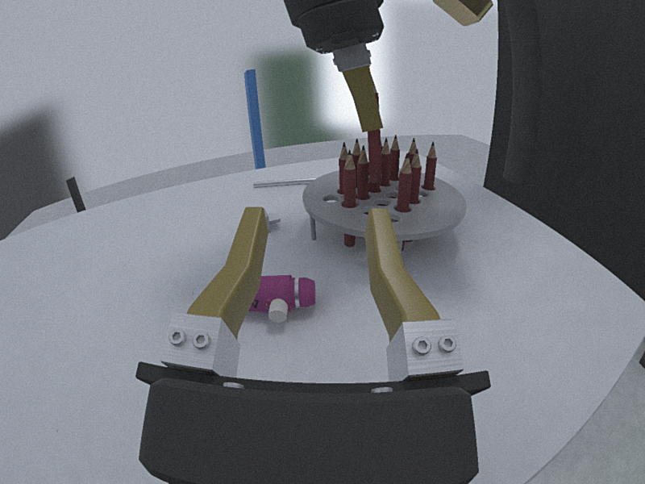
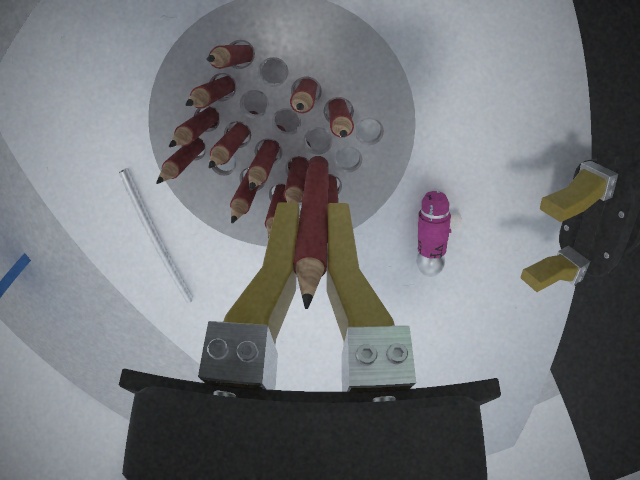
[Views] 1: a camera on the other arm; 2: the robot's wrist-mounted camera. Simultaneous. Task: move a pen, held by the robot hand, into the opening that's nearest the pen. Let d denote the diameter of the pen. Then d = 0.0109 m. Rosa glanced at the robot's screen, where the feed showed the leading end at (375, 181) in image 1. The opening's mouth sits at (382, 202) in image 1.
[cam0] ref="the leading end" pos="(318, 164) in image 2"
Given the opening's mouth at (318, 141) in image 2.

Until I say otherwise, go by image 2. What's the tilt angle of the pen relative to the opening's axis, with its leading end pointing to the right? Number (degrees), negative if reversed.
1

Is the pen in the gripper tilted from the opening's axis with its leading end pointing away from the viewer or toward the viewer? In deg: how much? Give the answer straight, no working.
3 degrees toward

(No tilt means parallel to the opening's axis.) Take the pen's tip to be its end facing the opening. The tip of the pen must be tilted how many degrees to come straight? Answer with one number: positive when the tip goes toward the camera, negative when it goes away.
-3°

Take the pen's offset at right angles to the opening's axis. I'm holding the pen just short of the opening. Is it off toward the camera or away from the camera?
It's off away from the camera.

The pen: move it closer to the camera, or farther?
Closer

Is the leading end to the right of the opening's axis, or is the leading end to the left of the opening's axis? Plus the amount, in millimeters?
0.8 mm right
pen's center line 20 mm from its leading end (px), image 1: (374, 159)
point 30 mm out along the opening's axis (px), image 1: (383, 170)
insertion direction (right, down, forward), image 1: [0.04, 0.84, 0.54]
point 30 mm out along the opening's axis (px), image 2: (316, 159)
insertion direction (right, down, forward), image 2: [0.01, -0.59, 0.81]
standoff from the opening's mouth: 19.9 mm
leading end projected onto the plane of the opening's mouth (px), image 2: (318, 152)
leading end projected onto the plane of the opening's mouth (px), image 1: (374, 202)
